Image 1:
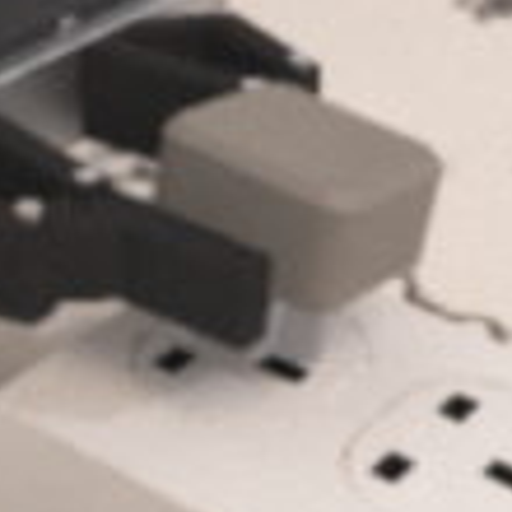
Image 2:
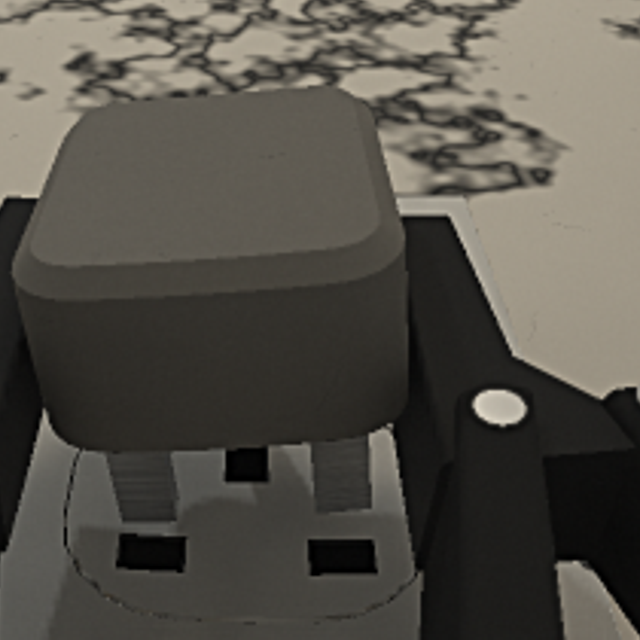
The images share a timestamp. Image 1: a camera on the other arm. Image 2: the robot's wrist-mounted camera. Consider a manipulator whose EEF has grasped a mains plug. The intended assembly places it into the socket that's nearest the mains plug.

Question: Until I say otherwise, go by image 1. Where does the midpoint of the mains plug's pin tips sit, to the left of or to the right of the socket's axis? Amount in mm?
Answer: Right, 2.6 mm
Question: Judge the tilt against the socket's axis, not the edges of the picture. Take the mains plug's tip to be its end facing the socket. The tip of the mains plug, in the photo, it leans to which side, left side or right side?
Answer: left
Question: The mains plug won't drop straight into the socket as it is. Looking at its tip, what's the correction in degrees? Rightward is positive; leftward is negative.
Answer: +7°
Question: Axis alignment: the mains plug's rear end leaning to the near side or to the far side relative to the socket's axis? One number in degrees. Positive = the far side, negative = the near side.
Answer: 5
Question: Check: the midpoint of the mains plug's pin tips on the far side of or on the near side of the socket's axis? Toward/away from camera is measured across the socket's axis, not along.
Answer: Near side
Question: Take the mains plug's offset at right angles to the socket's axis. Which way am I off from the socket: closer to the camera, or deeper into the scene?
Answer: Closer to the camera.
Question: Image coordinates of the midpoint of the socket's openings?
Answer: [251, 353]
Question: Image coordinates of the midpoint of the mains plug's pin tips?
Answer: [266, 337]
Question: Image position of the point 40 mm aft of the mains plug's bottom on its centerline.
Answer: [306, 141]
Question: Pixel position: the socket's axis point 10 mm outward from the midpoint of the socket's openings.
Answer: [253, 309]
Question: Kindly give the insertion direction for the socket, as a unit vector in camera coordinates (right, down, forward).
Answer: [-0.02, 0.84, 0.55]
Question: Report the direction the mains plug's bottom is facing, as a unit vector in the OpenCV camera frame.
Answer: [-0.15, 0.87, 0.47]
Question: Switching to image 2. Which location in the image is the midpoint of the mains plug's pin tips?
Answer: [247, 455]
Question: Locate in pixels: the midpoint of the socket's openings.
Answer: [246, 498]
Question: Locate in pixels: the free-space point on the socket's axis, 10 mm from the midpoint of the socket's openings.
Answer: [251, 444]
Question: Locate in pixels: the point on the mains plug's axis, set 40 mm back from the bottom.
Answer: [210, 176]
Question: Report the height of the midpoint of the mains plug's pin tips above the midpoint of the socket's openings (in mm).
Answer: 4.9 mm
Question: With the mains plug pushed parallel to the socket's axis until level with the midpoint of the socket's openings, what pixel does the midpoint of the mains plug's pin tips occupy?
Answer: [245, 480]
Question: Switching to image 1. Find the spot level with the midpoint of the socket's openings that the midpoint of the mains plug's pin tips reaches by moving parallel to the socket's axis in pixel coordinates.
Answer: [264, 359]
